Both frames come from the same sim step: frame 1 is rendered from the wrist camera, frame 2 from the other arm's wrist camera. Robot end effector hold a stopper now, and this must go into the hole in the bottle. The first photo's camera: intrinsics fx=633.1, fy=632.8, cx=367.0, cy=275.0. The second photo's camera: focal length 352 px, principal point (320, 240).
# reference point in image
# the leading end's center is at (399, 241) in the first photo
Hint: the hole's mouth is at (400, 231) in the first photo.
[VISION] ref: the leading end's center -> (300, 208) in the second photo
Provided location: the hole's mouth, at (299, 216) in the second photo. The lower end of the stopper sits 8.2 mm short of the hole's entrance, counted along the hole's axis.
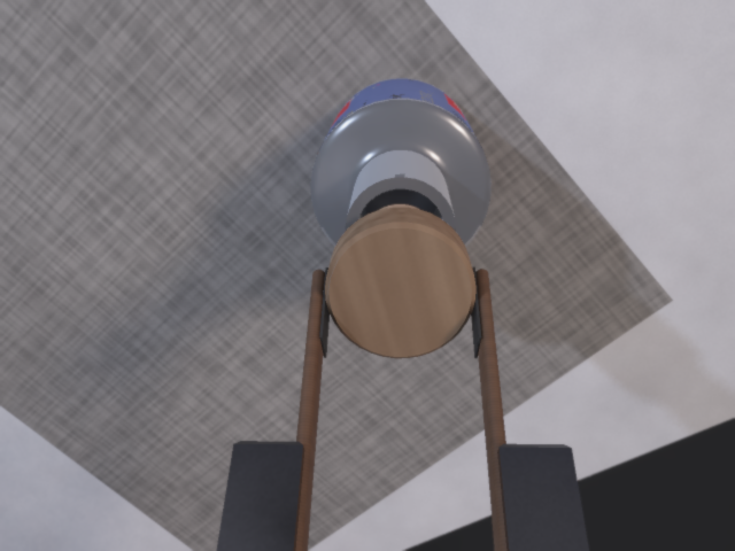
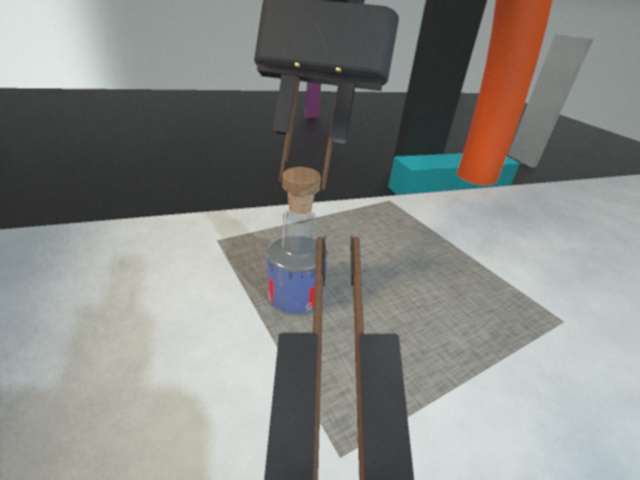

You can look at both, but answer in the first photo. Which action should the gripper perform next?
It's lined up and straight, so slide it straight in.

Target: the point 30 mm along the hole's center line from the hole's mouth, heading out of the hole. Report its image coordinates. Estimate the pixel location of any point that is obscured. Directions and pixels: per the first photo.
(400, 274)

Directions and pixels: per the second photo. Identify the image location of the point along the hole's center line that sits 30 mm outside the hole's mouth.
(301, 186)

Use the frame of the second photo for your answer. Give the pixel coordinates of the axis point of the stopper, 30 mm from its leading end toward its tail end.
(301, 177)

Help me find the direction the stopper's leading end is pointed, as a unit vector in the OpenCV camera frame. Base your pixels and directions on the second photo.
[-0.07, 0.82, 0.56]

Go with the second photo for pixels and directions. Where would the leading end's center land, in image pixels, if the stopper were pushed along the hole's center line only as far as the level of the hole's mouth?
(300, 216)

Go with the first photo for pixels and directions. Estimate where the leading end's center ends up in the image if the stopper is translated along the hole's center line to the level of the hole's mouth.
(399, 231)
